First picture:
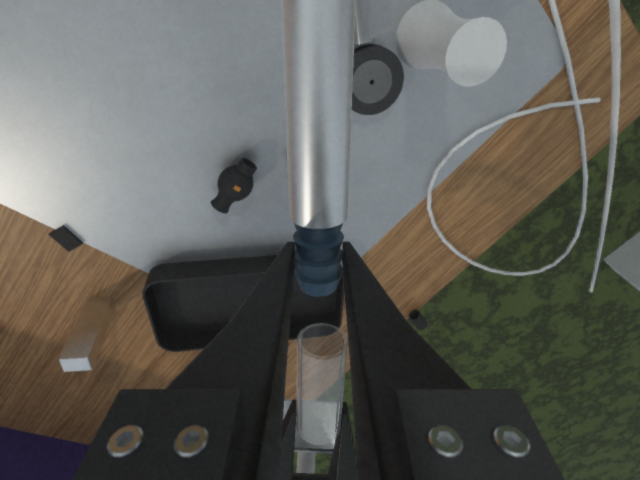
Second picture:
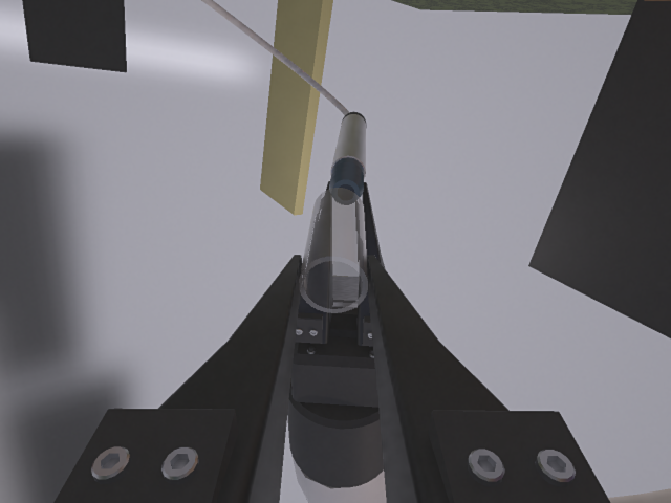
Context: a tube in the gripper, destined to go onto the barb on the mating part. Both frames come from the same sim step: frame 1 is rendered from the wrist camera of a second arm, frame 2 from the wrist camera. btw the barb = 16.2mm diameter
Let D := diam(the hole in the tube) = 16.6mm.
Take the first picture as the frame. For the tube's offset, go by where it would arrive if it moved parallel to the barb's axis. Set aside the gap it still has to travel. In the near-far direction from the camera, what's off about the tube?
It's too far from the camera.

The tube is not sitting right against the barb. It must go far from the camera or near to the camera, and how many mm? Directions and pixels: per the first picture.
Near to the camera, by 4.1 mm.

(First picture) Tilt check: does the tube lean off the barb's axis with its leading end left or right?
Right

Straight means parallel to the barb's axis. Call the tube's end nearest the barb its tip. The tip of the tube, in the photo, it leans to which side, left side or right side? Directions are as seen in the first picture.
right

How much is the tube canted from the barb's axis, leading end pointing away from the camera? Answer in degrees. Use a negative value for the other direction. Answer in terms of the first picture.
0.2

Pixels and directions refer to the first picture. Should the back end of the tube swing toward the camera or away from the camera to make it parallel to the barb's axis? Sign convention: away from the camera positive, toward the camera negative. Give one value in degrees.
0.2
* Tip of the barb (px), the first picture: [318, 285]
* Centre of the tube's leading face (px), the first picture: [322, 339]
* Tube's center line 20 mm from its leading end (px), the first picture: [320, 376]
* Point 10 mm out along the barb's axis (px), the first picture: [318, 308]
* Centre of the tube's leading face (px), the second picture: [338, 210]
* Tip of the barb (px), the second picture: [345, 192]
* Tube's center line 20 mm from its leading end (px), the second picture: [336, 235]
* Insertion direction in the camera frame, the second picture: [0.07, -0.49, 0.87]
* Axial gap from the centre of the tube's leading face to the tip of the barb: 28.8 mm
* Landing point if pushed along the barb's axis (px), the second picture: [342, 184]
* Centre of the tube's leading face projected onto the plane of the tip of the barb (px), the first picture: [322, 278]
